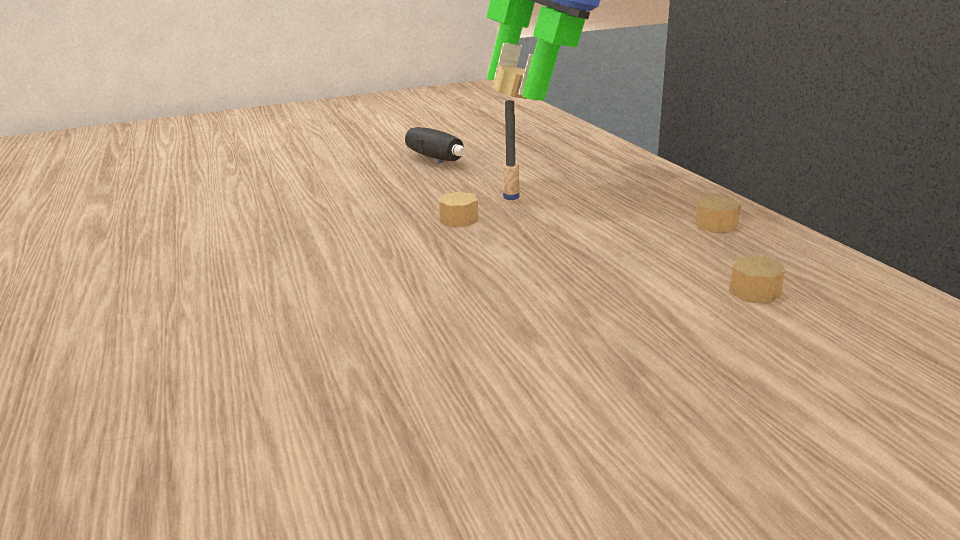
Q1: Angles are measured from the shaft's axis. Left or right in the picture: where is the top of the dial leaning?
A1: Right

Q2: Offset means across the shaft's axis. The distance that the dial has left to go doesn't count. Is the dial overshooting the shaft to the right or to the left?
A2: right

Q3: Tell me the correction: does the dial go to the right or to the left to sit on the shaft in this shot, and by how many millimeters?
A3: To the left, 2 millimeters

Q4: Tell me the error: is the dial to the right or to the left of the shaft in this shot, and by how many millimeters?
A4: To the right, 2 millimeters
